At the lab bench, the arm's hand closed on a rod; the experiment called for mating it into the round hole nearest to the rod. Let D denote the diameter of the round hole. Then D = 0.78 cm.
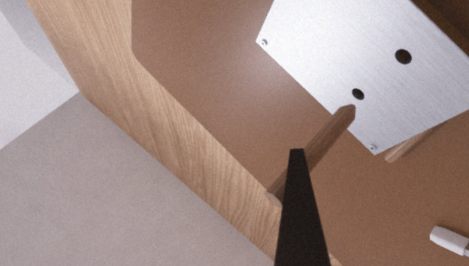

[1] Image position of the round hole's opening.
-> (403, 56)
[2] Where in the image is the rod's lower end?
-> (352, 106)
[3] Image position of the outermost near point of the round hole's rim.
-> (408, 51)
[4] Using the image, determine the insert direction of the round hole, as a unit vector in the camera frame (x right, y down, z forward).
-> [0.62, -0.67, 0.39]
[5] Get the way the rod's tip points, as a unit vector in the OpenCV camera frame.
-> [0.62, -0.67, 0.39]
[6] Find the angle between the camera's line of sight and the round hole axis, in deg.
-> 43.3°
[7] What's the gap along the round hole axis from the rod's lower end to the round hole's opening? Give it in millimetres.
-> 38.2 mm
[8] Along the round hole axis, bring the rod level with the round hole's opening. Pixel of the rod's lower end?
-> (400, 50)
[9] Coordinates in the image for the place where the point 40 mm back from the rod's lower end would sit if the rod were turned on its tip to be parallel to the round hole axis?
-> (290, 179)
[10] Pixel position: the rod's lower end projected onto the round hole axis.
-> (356, 112)
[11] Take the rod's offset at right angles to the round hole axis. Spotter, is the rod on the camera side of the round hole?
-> Yes
